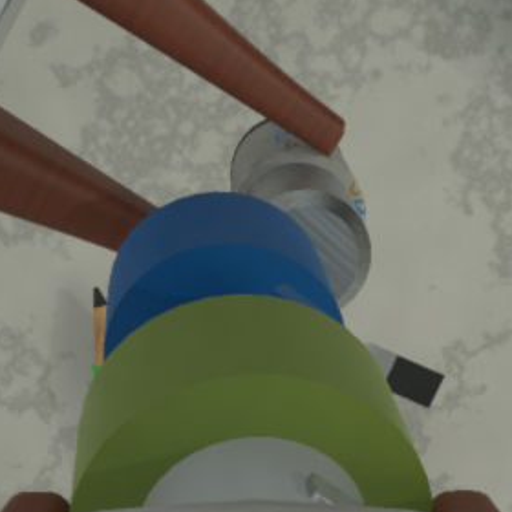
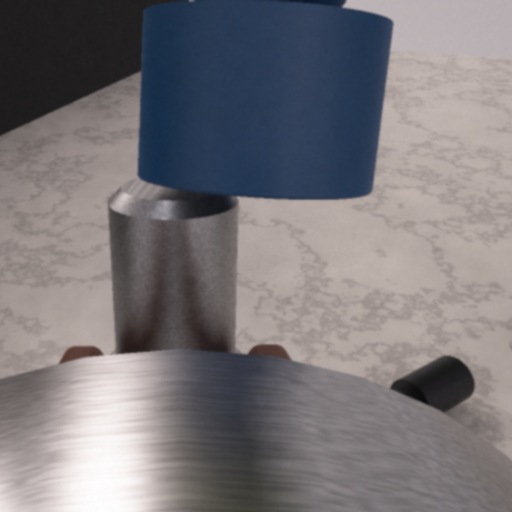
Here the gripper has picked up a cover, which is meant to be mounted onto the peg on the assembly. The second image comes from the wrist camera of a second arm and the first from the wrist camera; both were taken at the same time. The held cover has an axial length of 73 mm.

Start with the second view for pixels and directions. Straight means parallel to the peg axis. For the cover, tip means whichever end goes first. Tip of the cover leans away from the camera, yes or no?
No

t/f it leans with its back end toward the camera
false

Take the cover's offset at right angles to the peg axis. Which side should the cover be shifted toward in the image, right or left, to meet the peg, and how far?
Left, 10.9 mm

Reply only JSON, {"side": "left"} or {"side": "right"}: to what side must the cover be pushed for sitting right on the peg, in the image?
{"side": "left"}

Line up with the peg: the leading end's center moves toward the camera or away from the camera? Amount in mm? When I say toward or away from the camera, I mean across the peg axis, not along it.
Away, 7.4 mm

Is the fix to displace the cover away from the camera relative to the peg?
Yes

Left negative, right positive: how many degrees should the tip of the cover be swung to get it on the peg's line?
3°

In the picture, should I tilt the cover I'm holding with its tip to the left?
No

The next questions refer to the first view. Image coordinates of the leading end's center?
(217, 295)

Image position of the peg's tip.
(305, 259)

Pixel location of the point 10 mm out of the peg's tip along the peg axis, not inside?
(309, 277)

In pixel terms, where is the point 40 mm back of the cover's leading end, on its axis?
(238, 441)

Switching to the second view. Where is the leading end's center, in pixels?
(253, 183)

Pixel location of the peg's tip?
(173, 186)

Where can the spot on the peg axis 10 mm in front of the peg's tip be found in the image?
(171, 115)

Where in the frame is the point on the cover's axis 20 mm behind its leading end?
(266, 20)

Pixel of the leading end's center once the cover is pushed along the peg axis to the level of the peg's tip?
(252, 201)

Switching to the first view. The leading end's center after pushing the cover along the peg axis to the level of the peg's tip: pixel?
(217, 291)

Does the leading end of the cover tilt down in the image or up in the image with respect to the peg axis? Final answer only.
Up

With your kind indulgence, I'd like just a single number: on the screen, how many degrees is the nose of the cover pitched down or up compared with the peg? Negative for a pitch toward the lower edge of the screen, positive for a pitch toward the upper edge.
+7°

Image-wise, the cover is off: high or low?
Low

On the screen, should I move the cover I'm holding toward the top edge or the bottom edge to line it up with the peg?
top
